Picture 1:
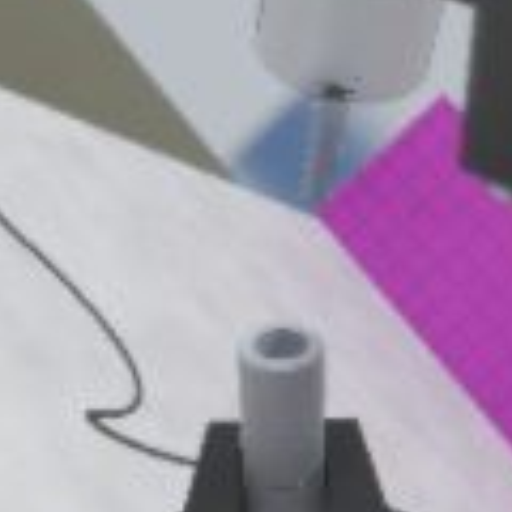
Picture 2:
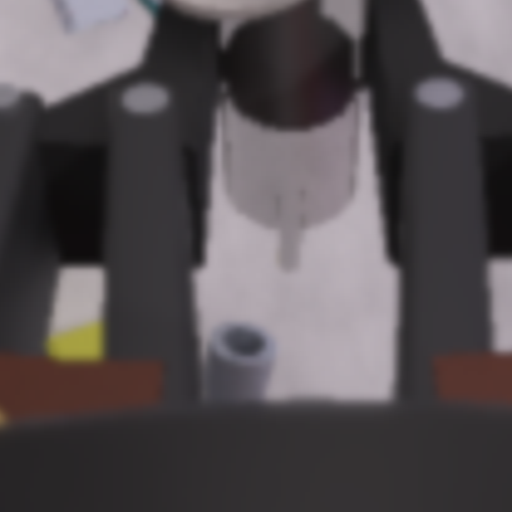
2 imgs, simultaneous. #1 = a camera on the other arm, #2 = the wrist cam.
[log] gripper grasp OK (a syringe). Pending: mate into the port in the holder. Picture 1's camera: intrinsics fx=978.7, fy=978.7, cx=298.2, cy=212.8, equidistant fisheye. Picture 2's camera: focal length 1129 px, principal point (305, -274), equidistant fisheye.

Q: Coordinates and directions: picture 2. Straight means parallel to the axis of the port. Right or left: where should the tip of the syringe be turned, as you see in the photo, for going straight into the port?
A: left
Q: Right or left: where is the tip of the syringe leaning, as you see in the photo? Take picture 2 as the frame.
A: right
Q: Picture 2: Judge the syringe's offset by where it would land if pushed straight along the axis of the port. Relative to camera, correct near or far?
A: Far
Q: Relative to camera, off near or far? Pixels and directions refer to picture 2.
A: Near
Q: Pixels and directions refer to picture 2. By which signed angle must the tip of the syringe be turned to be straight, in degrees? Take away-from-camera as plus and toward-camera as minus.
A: -19°
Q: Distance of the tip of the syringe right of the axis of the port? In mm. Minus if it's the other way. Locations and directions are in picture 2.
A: 4
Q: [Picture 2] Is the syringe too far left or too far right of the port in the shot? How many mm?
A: Right, 4 mm
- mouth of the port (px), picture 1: (280, 343)
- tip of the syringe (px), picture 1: (315, 196)
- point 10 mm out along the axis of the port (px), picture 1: (279, 275)
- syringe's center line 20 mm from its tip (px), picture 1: (340, 62)
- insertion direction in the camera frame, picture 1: [0.01, 0.91, 0.42]
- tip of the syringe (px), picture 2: (289, 264)
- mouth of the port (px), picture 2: (243, 341)
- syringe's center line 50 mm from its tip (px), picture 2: (291, 37)
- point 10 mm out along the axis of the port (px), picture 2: (254, 297)
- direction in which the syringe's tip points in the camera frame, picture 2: [-0.01, 0.89, 0.46]
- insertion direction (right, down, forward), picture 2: [-0.19, 0.97, 0.16]
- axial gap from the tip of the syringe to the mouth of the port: 20 mm
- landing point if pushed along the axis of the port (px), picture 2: (267, 355)
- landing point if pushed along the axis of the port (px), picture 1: (315, 337)
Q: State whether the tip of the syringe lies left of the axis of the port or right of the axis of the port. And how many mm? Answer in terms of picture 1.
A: right, 5 mm
